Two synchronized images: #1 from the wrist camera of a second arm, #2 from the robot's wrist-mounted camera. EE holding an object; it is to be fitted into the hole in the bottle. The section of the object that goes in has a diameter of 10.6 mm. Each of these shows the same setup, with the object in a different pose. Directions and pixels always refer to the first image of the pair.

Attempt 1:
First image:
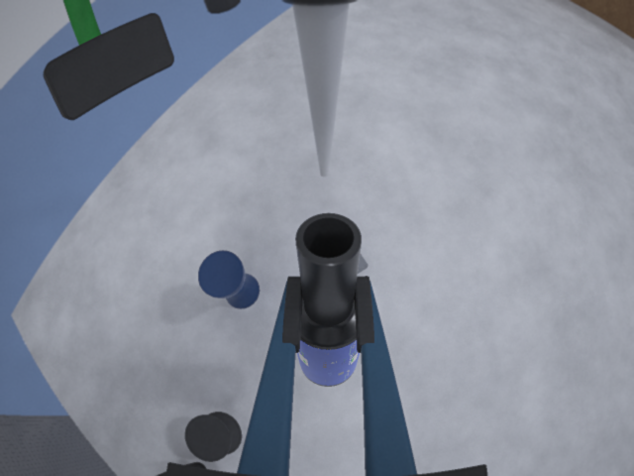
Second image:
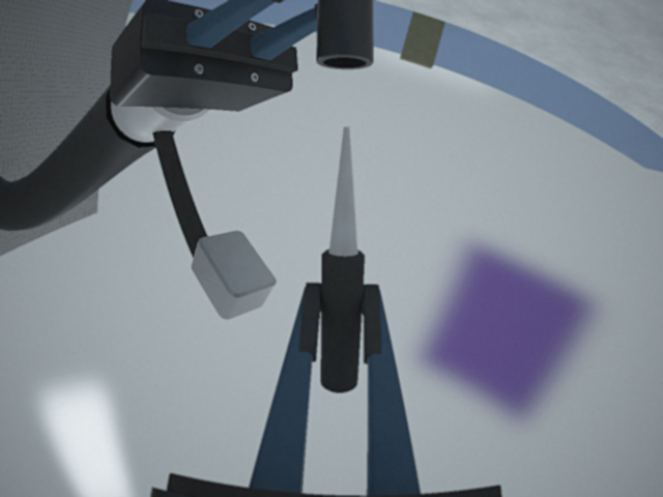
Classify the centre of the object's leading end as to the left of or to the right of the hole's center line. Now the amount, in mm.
Left, 1.0 mm
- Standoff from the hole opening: 24.0 mm

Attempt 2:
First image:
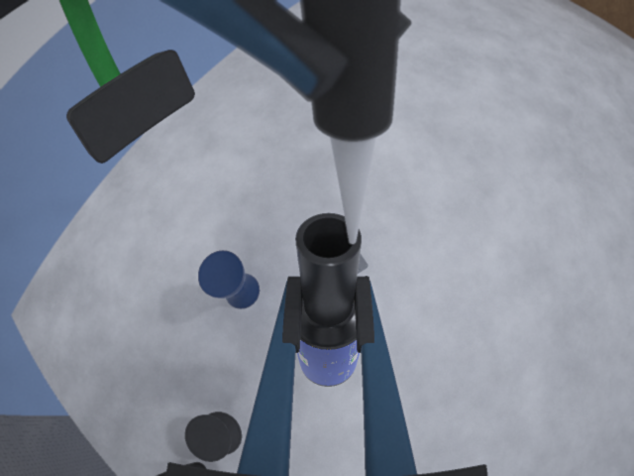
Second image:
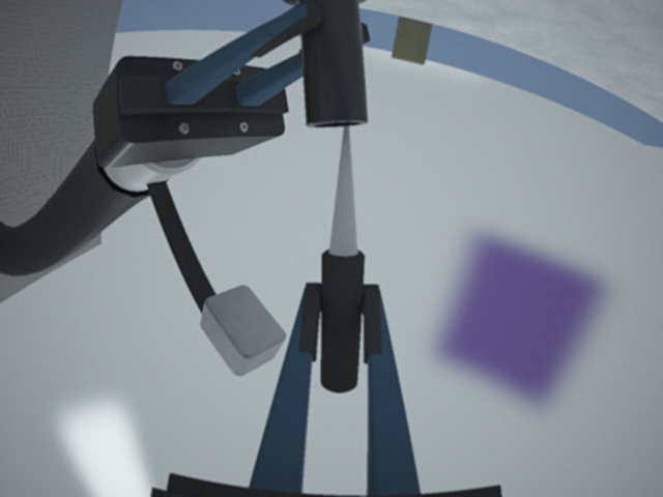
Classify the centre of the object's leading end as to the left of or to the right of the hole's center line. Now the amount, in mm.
Right, 7.4 mm
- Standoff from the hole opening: 0.2 mm

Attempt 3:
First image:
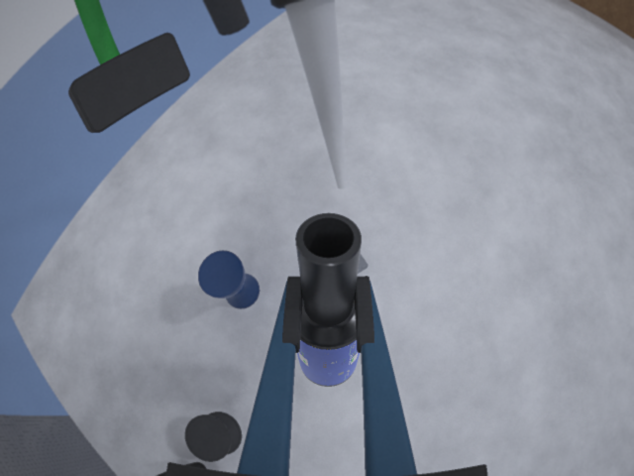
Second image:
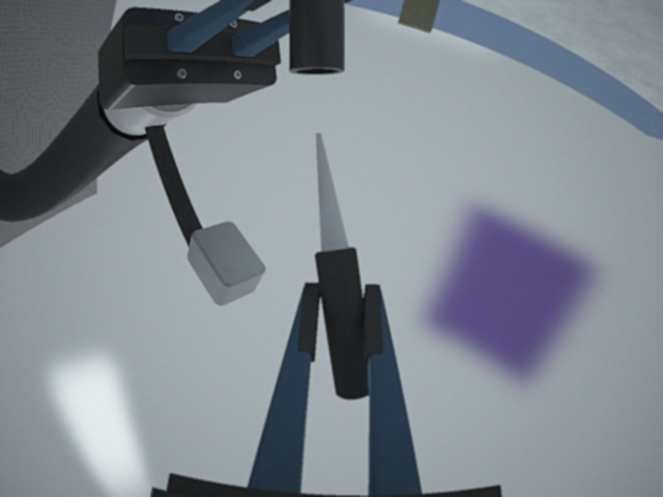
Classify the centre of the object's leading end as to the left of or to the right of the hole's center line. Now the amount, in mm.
Right, 3.5 mm
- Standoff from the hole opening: 23.8 mm

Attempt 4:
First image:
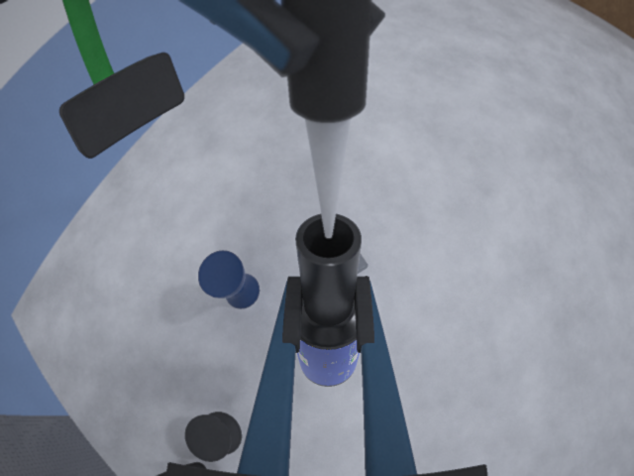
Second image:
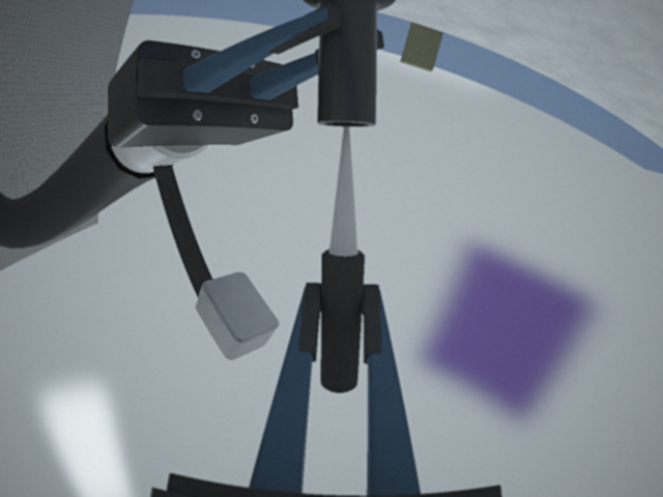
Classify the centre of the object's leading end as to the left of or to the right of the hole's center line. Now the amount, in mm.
0.0 mm
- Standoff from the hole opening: 0.8 mm
